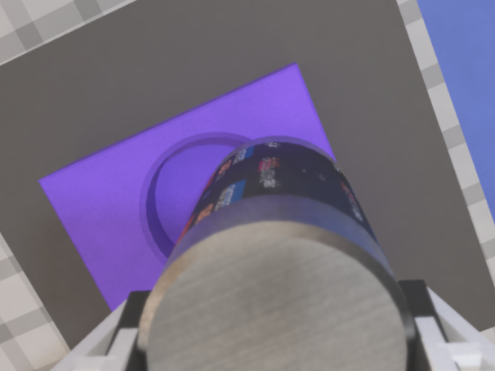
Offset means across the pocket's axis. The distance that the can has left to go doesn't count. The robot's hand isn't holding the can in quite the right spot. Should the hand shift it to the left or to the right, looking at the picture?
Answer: It should shift it to the left.
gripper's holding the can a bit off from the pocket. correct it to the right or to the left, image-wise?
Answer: to the left
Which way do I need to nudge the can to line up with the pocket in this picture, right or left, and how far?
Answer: Left, 20.0 mm
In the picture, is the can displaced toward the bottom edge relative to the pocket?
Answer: No
